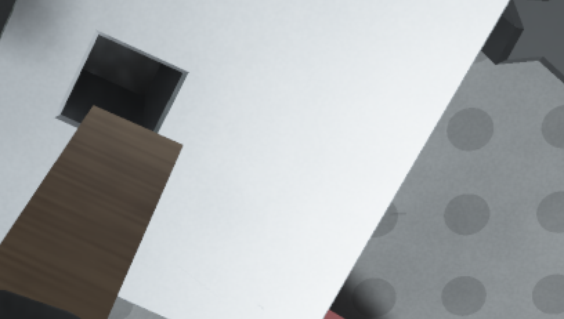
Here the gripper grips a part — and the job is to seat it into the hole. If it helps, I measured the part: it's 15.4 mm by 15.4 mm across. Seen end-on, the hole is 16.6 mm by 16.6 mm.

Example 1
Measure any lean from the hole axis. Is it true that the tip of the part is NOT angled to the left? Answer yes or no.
yes
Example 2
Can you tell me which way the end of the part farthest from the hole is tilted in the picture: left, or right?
Left
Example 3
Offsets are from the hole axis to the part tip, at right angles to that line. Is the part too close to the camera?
No.
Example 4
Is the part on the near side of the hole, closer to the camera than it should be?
No
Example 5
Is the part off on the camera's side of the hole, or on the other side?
the other side
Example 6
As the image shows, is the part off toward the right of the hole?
Yes
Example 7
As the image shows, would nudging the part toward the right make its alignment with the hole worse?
Yes
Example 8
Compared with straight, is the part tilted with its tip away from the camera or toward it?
It's tilted with its tip toward the camera.
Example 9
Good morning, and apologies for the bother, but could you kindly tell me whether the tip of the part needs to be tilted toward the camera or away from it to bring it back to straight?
Away
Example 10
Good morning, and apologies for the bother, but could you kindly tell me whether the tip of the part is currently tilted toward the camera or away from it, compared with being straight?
Toward
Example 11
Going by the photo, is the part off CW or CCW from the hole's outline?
It's off 4° CCW.
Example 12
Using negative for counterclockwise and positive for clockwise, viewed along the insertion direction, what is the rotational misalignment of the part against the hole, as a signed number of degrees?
-4°
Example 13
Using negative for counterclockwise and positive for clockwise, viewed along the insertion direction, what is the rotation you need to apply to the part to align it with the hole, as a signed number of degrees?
+4°
